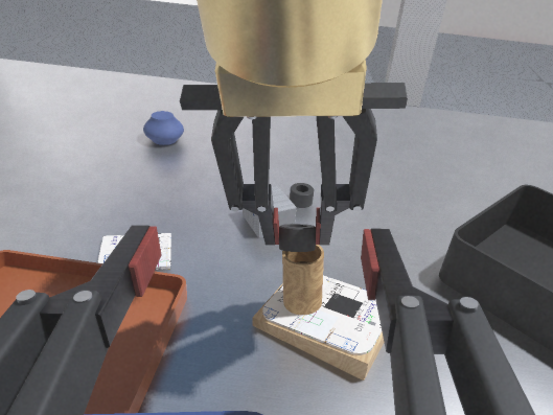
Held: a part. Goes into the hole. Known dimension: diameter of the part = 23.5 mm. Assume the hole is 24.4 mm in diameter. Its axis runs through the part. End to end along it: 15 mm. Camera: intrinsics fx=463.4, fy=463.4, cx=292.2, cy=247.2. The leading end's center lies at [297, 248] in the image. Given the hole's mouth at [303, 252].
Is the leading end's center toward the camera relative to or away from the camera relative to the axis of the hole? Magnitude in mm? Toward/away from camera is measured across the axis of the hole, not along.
toward, 6 mm

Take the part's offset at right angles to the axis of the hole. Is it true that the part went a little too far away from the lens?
No

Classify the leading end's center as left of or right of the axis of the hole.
left

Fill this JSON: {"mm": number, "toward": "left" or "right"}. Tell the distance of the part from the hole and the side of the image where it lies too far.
{"mm": 4, "toward": "left"}

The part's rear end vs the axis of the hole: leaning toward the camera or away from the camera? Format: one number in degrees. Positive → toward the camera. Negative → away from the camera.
-26

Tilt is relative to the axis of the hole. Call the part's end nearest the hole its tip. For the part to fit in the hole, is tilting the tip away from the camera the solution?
Yes
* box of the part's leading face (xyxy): [279, 245, 315, 252]
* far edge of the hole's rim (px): [303, 241]
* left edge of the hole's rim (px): [284, 252]
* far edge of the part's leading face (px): [297, 245]
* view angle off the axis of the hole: 54°
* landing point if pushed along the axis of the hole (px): [297, 257]
